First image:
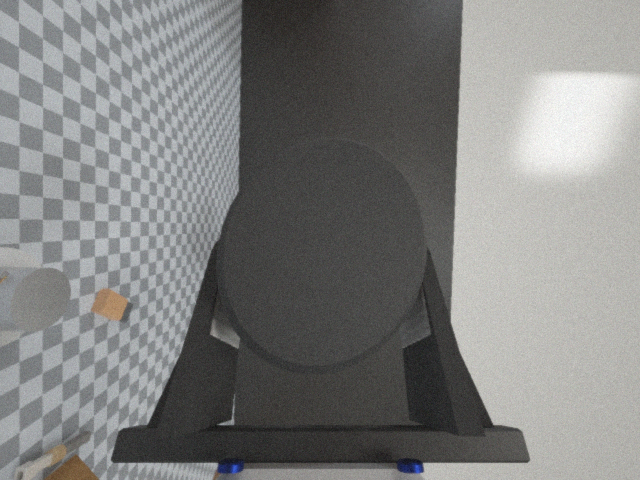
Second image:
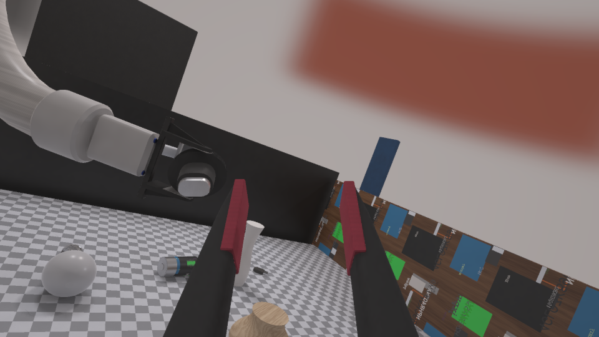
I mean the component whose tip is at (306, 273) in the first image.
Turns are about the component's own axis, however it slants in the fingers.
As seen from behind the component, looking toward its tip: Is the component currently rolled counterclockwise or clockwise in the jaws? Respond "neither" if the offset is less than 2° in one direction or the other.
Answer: clockwise
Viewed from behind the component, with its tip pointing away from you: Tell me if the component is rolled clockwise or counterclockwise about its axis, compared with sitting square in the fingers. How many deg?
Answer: 20° clockwise
